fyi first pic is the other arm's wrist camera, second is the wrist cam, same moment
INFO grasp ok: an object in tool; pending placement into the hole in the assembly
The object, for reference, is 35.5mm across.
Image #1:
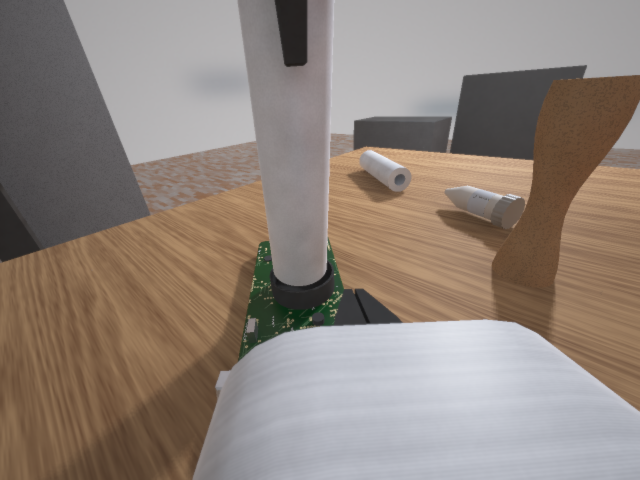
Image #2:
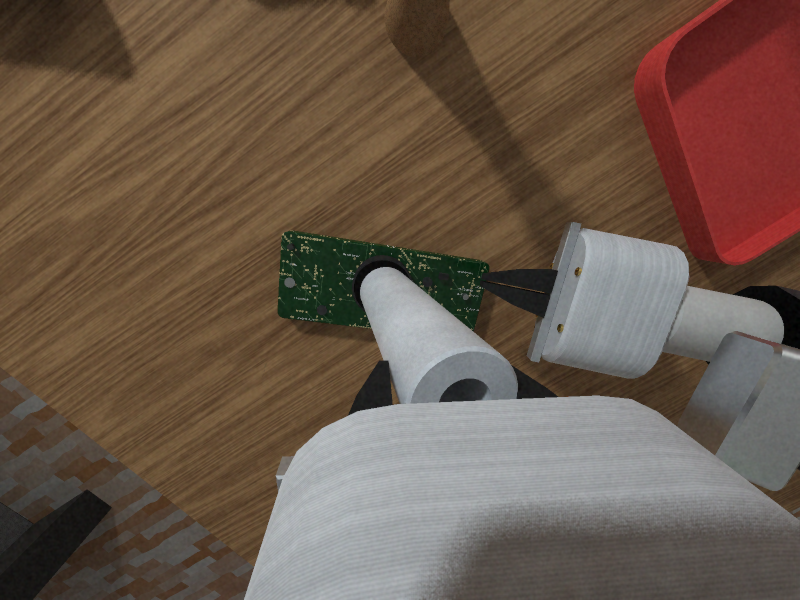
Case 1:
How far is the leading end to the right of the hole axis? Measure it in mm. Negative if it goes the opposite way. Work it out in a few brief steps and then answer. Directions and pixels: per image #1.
Leading end at (300, 266), hole at (301, 271)
Gap along the axis ≈ 5.0 mm
Pushed straight in, it lands at (300, 272)
Its miss has a component of 1.2 px left
Scale that way ≈ 1.47 px/mm
Offset = 1.2 / 1.47 = 0.8 mm
Answer: -0.8
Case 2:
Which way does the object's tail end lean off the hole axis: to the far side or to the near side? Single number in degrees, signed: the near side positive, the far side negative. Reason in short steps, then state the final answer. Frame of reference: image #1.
If it were straight, the object would be seen about 55° from end-on
It's seen about 48° from end-on
Its tail end leans 55 - 48 = 7° to the near side, so its leading end points to the far side
Answer: 7
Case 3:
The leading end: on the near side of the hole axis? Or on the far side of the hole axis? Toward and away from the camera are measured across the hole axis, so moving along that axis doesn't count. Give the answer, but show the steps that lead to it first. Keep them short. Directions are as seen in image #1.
Image #1: leading end at (300, 266), hole at (301, 271)
Image #2: leading end at (385, 292), hole at (382, 288)
Let g be the gap along the axis, d the offset away from image #1's camera, and s the offset to the right in image #1
s ≈ -0.8 mm
In image #1 it looks 3.0 mm out along the axis: 0.81 g + 0.58 d = 3.0
In image #2 it looks 1.5 mm across the axis (right is positive): -0.97 d + 0.24 s = 1.5
Solving: g = 5.0 mm, d = -1.7 mm
Answer: near side
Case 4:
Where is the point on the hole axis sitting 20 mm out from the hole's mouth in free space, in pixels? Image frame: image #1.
(298, 245)
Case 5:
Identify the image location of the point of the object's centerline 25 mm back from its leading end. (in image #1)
(298, 236)
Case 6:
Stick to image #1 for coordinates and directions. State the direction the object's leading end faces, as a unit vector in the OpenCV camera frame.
[-0.01, 0.81, 0.59]
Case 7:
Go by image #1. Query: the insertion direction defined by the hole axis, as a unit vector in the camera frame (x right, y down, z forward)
[0.06, 0.87, 0.49]
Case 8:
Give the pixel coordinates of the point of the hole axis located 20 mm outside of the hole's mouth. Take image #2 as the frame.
(383, 296)
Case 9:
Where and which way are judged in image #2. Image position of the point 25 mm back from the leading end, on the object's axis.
(392, 301)
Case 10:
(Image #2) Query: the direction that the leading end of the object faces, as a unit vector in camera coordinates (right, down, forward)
[-0.21, -0.27, 0.94]
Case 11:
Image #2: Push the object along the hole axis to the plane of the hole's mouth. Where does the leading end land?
(385, 290)
